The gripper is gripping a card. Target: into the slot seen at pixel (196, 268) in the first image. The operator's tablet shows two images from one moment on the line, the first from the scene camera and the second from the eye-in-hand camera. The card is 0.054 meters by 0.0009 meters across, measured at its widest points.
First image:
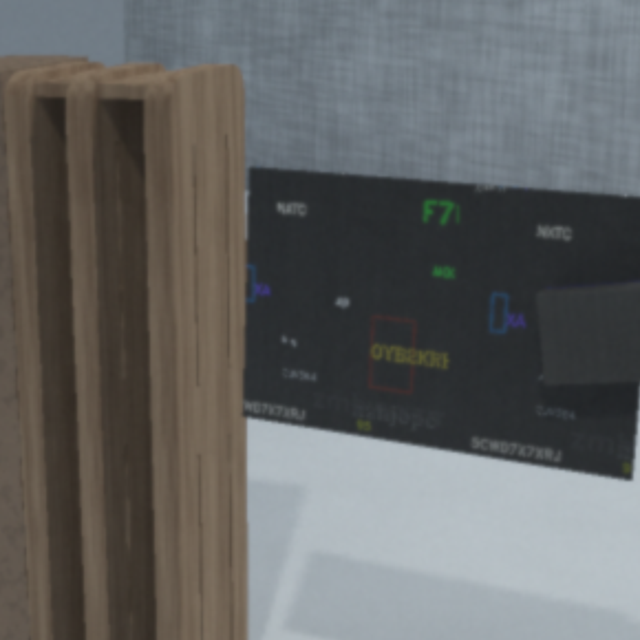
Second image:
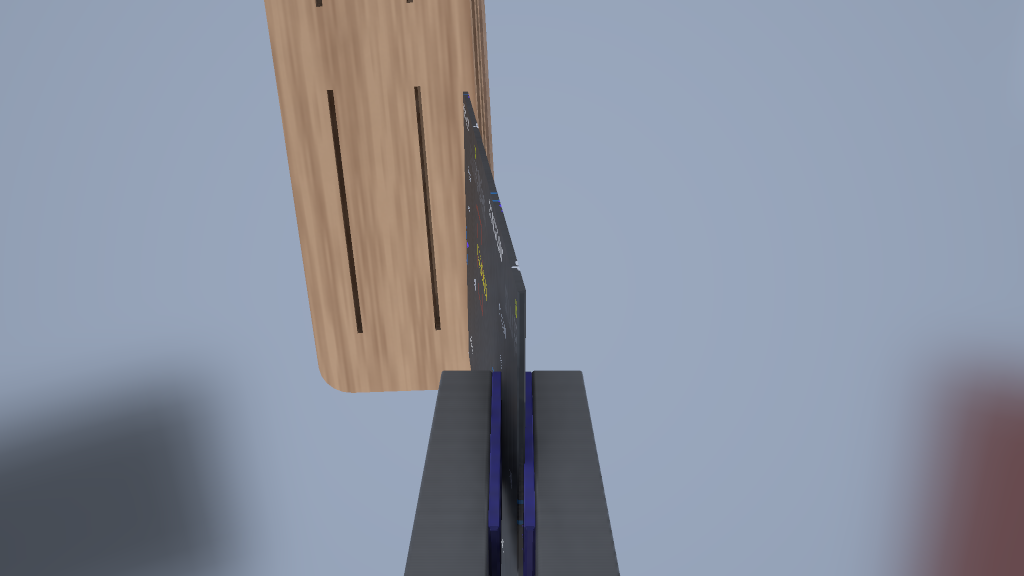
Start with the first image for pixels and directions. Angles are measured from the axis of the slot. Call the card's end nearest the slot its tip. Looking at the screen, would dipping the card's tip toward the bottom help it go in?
Yes
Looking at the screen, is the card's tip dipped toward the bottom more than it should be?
No
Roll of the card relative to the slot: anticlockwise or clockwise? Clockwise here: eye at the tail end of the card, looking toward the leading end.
clockwise
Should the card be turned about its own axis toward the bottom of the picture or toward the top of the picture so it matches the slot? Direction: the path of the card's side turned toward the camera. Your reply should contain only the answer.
down
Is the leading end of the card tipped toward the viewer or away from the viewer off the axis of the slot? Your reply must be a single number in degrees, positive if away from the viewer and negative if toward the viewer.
6
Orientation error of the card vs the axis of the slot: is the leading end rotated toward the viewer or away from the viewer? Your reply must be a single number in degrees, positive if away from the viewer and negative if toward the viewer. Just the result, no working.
6
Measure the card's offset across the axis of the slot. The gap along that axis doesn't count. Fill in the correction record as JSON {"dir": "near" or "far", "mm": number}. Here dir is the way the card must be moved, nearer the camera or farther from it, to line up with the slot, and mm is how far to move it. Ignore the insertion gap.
{"dir": "far", "mm": 8.3}
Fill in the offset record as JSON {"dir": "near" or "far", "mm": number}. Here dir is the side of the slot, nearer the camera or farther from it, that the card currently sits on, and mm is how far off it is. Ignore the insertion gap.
{"dir": "near", "mm": 8.3}
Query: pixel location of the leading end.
(245,294)
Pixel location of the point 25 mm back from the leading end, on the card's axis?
(351,306)
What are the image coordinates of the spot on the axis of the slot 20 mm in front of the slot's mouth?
(279,274)
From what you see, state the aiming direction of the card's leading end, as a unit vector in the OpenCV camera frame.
[-0.84, -0.16, 0.52]
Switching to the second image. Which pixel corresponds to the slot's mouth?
(428,215)
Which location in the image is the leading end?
(468,230)
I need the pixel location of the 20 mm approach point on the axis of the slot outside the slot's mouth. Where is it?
(420,254)
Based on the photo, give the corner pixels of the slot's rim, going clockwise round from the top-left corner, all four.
(414,91), (420,91), (440,325), (434,325)
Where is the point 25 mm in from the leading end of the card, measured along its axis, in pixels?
(478,284)
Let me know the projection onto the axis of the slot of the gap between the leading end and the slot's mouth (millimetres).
15.9
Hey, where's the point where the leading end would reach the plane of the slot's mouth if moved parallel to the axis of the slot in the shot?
(471,201)
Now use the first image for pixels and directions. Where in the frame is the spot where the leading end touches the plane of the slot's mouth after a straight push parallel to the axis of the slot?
(178,288)
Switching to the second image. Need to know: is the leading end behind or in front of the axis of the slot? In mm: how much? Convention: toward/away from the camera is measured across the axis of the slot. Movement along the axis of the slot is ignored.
4.6 mm in front
